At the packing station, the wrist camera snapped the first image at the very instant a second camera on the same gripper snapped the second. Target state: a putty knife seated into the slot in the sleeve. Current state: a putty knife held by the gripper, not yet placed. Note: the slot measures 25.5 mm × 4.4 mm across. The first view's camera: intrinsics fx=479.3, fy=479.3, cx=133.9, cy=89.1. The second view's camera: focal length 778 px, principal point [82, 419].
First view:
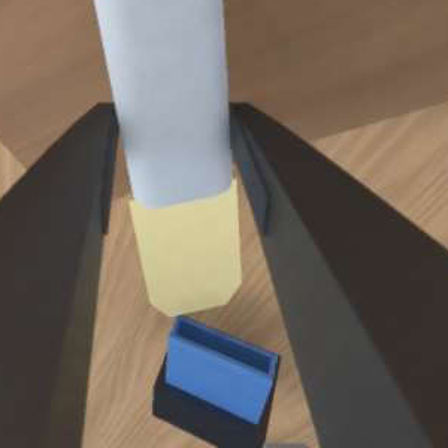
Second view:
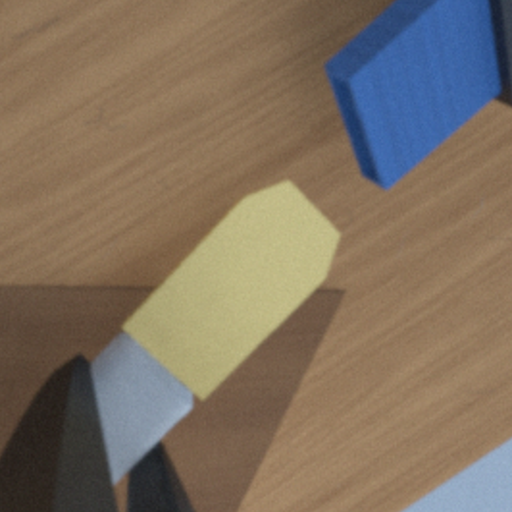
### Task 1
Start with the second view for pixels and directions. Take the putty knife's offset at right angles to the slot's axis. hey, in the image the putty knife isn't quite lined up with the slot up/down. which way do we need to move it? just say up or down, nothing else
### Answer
up
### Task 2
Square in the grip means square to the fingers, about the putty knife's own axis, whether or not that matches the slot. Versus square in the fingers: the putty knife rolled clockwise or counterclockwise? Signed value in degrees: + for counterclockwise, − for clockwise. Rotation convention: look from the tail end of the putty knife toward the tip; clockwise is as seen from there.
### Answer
9
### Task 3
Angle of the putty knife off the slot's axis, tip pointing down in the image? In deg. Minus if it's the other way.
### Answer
-5
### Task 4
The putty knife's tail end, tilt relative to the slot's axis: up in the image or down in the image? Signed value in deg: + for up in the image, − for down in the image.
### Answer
-5
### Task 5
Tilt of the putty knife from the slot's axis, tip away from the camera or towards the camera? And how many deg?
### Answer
8 degrees towards
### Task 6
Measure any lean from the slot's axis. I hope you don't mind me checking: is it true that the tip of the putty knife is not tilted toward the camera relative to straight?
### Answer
No
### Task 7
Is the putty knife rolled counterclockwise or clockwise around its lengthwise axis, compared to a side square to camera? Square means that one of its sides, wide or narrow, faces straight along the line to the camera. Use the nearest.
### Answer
Clockwise
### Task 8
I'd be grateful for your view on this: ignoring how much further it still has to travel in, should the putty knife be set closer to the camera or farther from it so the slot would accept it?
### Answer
closer
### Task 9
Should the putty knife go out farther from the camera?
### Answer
No
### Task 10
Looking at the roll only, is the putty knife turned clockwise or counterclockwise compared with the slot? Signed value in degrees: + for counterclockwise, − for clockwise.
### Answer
33
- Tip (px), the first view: [197, 308]
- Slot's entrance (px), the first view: [222, 345]
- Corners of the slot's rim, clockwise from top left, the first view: [180, 319], [271, 357], [268, 374], [175, 334]
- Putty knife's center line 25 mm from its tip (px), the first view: [188, 242]
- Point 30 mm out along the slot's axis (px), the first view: [235, 282]
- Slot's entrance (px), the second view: [355, 132]
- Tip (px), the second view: [314, 207]
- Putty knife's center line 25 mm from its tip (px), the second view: [222, 301]
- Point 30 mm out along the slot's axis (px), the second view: [231, 241]
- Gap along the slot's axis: 12.8 mm
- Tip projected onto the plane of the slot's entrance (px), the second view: [365, 162]
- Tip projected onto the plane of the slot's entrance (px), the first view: [194, 333]
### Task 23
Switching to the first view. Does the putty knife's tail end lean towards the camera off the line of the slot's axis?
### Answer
No
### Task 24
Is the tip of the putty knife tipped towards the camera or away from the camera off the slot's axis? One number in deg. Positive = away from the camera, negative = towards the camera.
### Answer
-3
